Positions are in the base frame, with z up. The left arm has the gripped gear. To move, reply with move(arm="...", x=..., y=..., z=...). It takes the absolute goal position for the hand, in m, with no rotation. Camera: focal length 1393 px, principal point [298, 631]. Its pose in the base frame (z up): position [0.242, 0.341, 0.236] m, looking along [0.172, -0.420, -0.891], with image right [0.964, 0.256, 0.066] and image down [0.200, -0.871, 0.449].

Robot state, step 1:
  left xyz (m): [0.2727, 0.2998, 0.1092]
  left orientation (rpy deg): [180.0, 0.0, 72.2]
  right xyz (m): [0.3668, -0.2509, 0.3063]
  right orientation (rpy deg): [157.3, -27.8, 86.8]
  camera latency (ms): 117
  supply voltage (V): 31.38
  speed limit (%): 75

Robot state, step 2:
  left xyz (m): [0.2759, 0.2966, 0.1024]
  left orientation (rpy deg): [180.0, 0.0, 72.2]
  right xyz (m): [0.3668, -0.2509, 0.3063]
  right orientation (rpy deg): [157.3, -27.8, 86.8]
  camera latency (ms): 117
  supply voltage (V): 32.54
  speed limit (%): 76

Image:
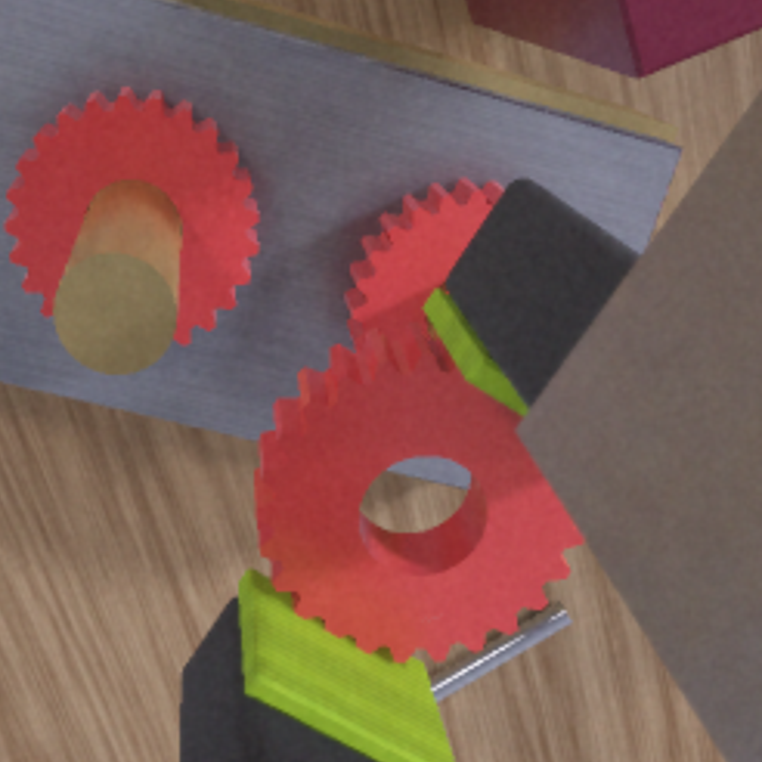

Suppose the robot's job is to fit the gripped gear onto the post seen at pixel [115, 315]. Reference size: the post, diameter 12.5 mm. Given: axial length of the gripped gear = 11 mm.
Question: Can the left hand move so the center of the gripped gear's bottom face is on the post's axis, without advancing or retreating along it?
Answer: move(arm="left", x=0.2425, y=0.3049, z=0.1024)
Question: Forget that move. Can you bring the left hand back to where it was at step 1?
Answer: move(arm="left", x=0.2727, y=0.2998, z=0.1092)
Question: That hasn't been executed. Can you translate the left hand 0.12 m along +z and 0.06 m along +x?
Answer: move(arm="left", x=0.3359, y=0.2966, z=0.2224)
